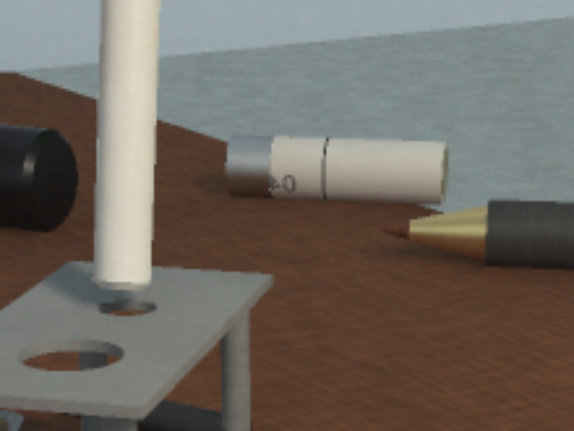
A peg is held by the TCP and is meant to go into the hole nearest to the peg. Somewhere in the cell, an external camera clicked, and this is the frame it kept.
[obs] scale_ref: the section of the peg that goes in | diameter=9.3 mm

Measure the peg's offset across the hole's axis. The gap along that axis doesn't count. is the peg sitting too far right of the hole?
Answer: no
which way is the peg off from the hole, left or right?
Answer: left
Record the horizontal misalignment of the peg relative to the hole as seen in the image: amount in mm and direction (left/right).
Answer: 0.8 mm left
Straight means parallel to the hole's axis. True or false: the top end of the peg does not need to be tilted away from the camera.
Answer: True
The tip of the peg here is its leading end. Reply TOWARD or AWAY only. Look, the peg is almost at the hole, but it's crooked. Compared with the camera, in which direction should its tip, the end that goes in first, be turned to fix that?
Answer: AWAY
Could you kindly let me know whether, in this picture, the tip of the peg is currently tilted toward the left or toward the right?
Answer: The tip is tilted toward the left.
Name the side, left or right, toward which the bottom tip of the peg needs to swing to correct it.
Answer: right
